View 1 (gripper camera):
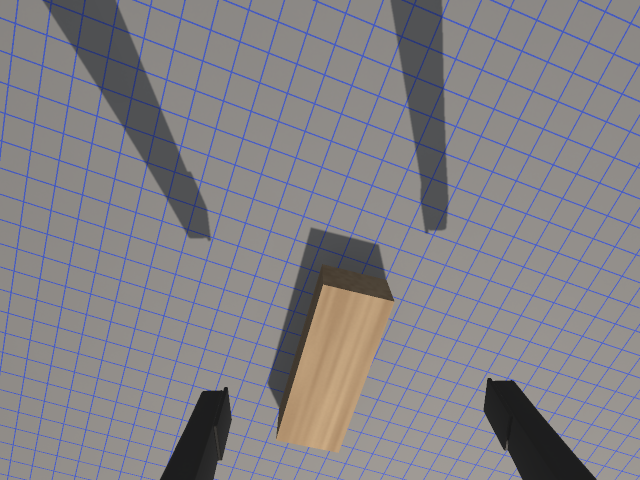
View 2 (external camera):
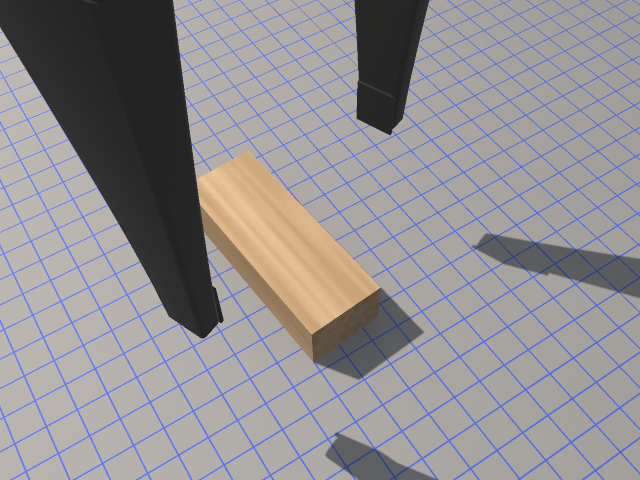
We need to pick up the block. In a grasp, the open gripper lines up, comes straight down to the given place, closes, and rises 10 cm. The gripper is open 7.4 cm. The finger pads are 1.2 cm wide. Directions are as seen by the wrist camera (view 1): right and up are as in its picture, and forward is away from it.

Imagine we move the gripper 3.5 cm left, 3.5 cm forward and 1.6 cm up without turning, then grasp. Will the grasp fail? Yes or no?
Yes

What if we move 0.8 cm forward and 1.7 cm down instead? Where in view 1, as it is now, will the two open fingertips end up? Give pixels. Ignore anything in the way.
(235, 449) and (474, 440)

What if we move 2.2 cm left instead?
(153, 403) and (408, 394)

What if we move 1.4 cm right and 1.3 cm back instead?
(273, 421) and (557, 411)

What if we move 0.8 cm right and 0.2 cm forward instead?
(259, 401) and (510, 392)

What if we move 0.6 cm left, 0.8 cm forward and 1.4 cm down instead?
(216, 439) and (456, 431)

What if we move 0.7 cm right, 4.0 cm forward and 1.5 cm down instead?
(270, 401) and (463, 395)
